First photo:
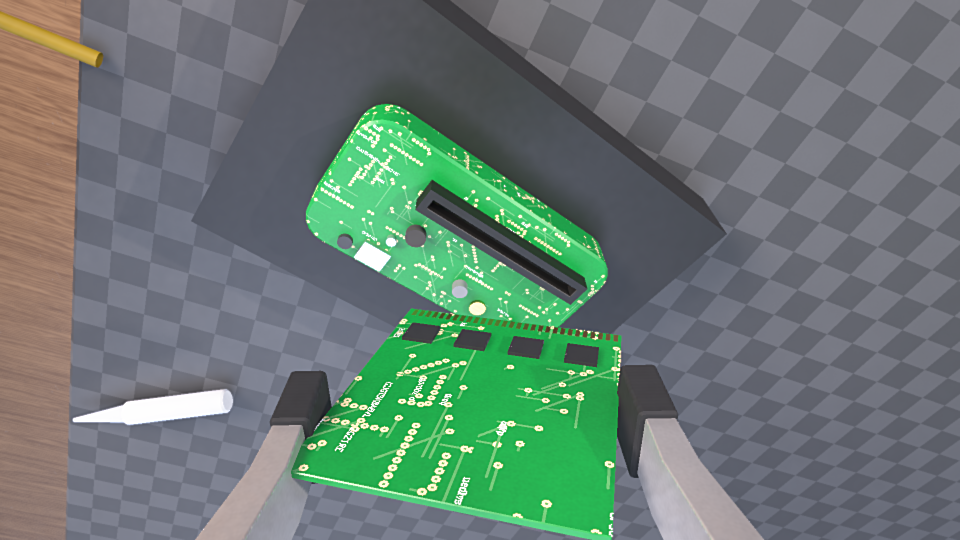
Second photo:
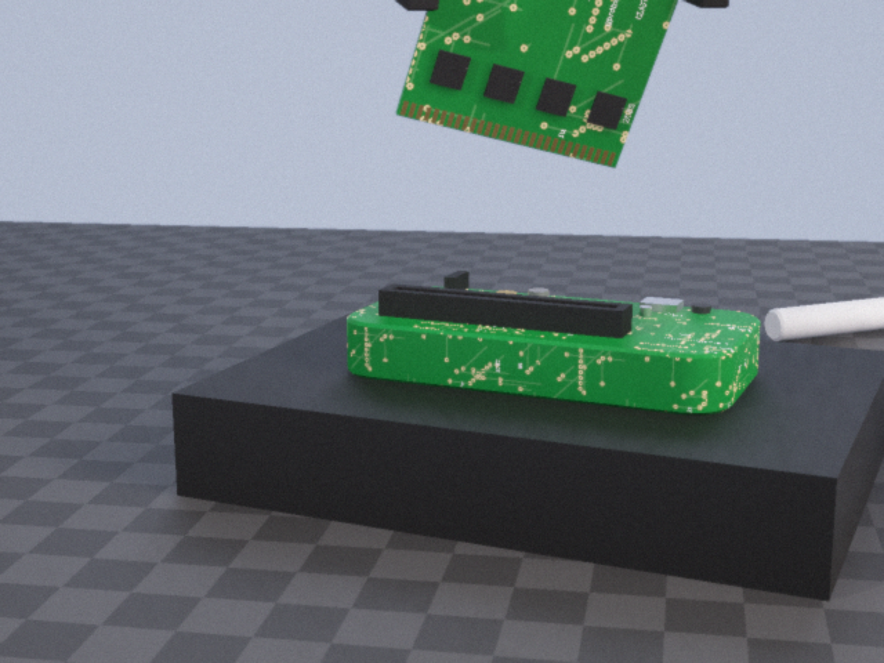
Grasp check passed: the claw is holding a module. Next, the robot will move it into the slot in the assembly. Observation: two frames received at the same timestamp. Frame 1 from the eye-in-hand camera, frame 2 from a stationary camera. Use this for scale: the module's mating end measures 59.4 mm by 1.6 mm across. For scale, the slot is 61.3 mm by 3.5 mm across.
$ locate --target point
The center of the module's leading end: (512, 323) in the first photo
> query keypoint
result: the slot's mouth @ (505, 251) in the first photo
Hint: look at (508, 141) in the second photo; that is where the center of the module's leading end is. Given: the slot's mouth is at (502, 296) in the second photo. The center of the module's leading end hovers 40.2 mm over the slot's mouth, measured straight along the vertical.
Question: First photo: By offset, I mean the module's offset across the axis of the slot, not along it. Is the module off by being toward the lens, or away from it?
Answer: Toward the lens, 3 mm.
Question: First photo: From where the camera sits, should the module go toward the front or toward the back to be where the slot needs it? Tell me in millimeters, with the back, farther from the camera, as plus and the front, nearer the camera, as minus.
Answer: +3 mm
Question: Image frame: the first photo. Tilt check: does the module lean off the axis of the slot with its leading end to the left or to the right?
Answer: Right
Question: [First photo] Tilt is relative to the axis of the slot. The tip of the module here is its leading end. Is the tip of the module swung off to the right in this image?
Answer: Yes.
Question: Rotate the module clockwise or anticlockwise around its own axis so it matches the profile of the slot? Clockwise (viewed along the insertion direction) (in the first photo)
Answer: Clockwise
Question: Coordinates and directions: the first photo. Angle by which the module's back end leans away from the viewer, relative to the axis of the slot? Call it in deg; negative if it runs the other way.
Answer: -15
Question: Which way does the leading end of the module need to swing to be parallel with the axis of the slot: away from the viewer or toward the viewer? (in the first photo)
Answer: Toward
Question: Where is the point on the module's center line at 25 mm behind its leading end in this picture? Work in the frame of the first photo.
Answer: (492, 370)
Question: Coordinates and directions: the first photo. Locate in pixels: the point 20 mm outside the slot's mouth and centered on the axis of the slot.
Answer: (509, 287)
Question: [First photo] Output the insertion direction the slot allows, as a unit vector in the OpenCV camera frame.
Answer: [-0.01, -0.59, 0.81]
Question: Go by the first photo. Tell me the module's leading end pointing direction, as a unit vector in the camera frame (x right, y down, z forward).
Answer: [0.25, -0.37, 0.89]
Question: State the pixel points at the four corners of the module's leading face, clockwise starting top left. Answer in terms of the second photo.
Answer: (398, 114), (610, 165), (612, 167), (399, 116)
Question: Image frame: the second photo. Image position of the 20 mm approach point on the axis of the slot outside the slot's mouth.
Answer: (502, 220)
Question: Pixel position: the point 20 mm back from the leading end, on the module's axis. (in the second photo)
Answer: (533, 65)
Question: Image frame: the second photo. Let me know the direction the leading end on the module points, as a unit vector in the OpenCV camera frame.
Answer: [-0.29, 0.88, 0.38]
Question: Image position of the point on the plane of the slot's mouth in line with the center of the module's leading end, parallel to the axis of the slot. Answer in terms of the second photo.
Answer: (507, 298)
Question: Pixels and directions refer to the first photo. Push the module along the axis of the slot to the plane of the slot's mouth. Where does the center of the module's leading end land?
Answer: (504, 244)
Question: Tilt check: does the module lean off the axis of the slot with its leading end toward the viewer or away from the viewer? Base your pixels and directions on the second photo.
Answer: Away
